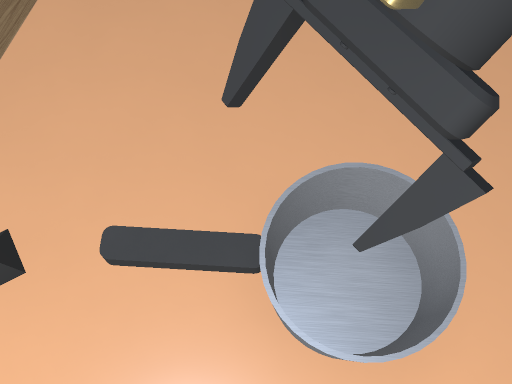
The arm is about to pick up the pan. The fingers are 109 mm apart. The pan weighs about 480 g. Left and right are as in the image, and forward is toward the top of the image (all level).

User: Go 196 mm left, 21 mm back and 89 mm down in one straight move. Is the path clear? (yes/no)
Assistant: no
